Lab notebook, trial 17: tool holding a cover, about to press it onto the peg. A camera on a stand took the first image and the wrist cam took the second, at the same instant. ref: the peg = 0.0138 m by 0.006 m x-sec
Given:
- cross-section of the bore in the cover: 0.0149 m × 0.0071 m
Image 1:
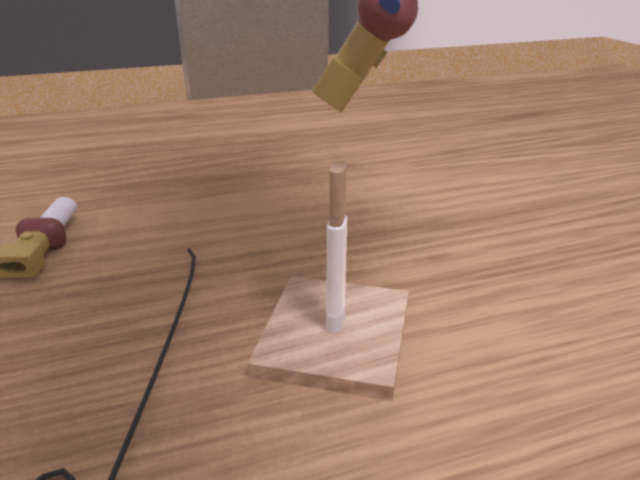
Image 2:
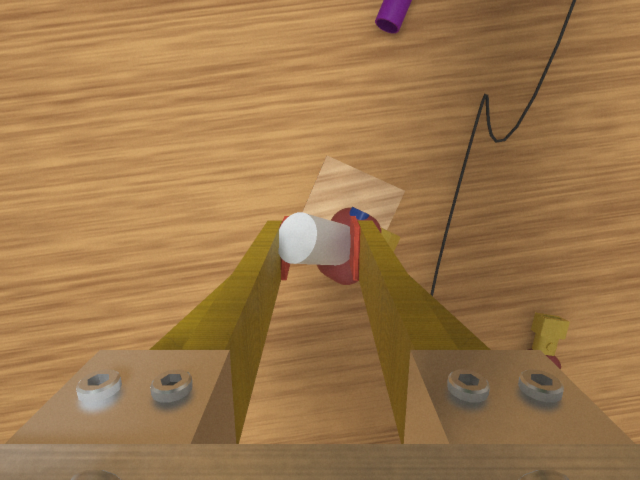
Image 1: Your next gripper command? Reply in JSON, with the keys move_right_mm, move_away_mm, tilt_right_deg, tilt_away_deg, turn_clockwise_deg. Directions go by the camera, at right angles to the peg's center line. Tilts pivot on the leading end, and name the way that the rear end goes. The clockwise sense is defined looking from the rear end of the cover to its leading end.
{"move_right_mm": 3.0, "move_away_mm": -5.3, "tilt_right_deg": -31, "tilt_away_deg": 7, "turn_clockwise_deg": -1}

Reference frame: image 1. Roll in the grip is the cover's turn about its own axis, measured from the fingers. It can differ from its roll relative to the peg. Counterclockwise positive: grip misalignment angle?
-28°

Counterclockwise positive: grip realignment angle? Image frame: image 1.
+28°
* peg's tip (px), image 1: x=338, y=166
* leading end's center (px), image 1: x=332, y=95
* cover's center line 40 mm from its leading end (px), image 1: x=388, y=8
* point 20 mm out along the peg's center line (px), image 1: x=339, y=121
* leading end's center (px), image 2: x=378, y=251
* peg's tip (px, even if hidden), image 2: x=365, y=231
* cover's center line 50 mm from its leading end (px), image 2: x=337, y=244
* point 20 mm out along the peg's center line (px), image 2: x=371, y=236
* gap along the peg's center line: 29.0 mm
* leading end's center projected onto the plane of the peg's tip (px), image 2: x=368, y=241
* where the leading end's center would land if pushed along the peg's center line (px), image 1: x=331, y=162
